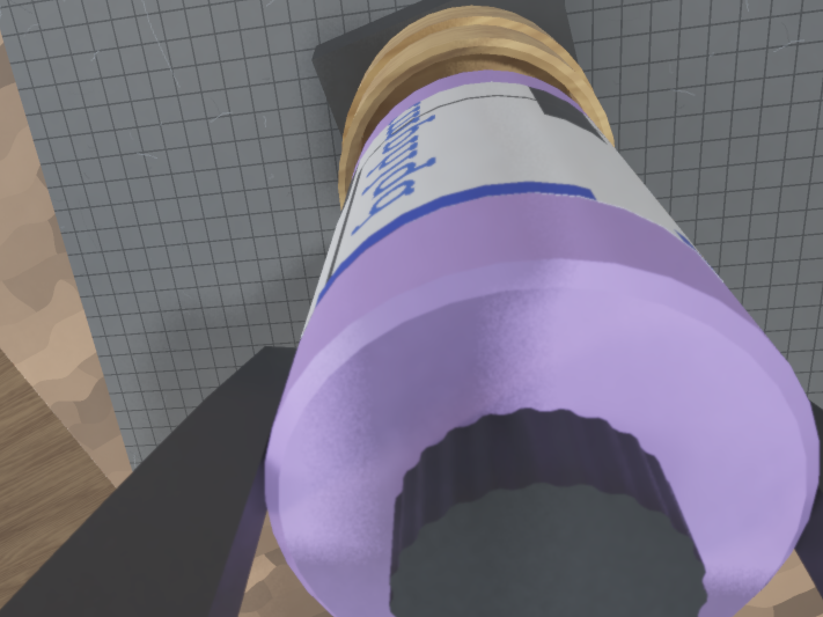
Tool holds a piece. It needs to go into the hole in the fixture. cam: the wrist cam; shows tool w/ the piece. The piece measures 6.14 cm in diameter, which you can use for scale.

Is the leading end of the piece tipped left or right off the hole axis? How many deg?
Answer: 0°

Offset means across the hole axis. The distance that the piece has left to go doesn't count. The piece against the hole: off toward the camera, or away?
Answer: toward the camera

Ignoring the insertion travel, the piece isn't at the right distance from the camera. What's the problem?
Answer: It's too close to the camera.

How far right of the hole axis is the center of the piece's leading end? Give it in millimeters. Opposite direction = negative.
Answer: 0

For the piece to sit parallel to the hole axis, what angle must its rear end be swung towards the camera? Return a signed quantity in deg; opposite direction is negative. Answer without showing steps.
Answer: 0
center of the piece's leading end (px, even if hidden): [478, 206]
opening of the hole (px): [474, 187]
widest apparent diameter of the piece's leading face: 247 px
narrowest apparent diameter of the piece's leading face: 231 px
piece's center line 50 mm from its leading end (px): [493, 295]
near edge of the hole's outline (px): [452, 58]
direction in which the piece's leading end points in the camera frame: [0.09, -0.52, 0.85]
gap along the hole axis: 19 mm
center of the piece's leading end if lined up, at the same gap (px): [478, 211]
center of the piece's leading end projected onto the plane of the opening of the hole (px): [474, 182]
